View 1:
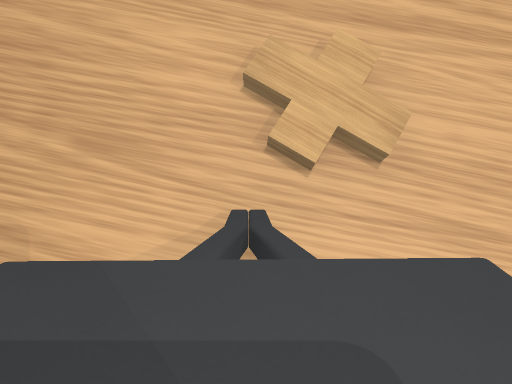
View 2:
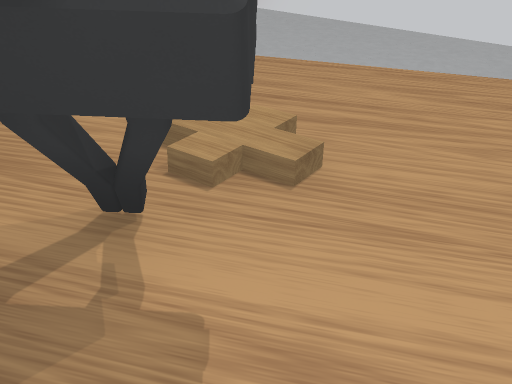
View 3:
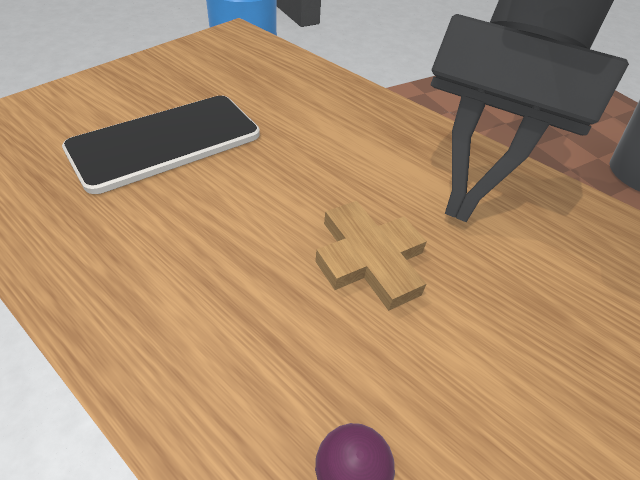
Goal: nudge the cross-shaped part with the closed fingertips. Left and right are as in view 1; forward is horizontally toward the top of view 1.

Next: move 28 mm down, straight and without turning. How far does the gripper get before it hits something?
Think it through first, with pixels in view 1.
Path of the gripper's tip: [248, 221] to [248, 228]
Height above the table: 7 mm to -21 mm
After 4 mm, a finger hits the table at [251, 233].
Answer: About 4 mm
